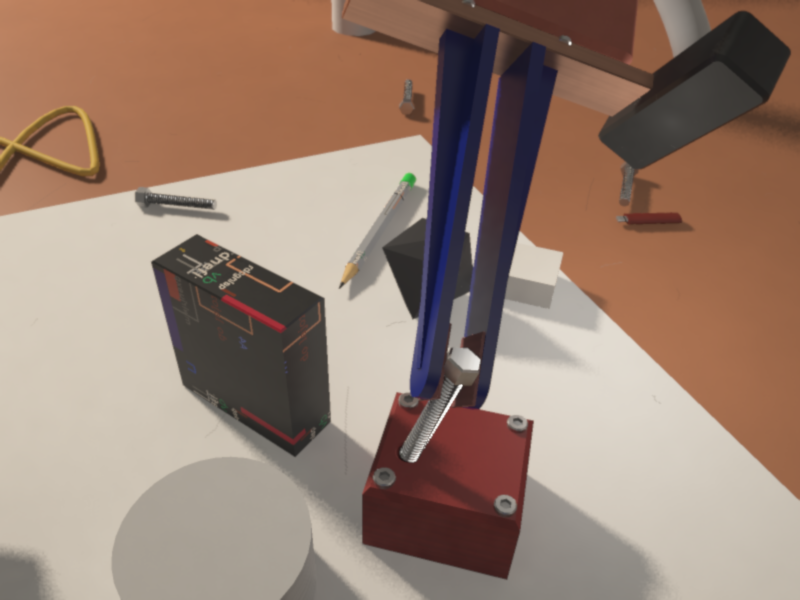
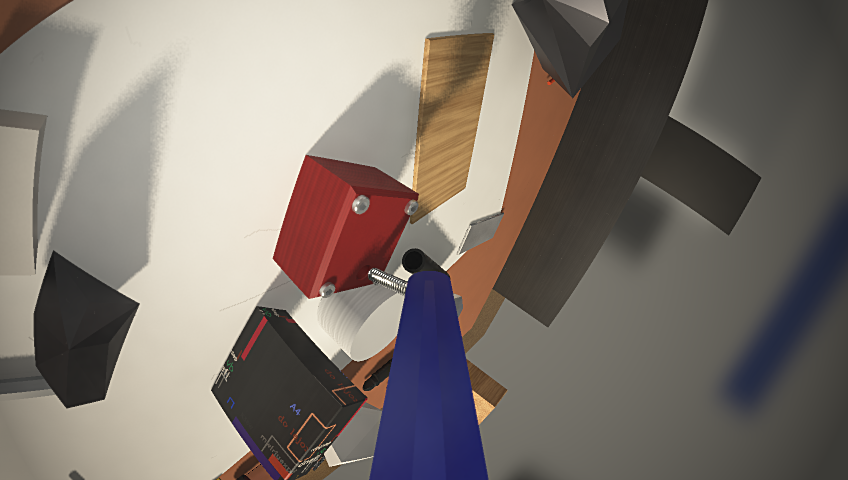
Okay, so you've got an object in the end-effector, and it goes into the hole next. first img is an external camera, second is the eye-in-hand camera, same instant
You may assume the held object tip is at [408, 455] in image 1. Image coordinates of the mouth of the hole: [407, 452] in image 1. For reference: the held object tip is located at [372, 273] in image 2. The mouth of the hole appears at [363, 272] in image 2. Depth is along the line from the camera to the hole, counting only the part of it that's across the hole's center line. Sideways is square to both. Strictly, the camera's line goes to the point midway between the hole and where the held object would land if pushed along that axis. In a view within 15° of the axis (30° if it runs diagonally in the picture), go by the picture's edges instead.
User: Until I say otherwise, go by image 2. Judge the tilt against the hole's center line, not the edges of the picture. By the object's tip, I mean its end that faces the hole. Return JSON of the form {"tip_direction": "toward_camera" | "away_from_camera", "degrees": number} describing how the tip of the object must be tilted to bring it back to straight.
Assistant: {"tip_direction": "toward_camera", "degrees": 15}
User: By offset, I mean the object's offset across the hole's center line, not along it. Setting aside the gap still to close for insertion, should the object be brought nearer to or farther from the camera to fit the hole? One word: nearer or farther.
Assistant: nearer
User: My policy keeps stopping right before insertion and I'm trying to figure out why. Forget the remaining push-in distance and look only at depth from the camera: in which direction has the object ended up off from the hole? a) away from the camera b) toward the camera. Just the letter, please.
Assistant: a
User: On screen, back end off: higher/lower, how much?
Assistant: Higher, 11°
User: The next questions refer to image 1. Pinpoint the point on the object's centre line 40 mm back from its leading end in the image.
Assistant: [460, 367]
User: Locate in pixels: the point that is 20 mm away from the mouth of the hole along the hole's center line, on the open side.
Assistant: [410, 410]
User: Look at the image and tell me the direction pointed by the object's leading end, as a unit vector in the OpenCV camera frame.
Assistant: [-0.35, 0.74, 0.57]
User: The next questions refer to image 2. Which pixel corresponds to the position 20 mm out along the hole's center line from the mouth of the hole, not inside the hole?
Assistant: [396, 300]
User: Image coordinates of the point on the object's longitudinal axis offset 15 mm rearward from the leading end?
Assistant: [397, 285]
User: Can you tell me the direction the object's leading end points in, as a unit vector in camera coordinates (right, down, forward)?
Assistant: [-0.77, -0.24, 0.59]
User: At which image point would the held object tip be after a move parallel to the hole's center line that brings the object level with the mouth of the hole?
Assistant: [368, 270]
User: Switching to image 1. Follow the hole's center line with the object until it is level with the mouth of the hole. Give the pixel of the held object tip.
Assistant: [408, 459]
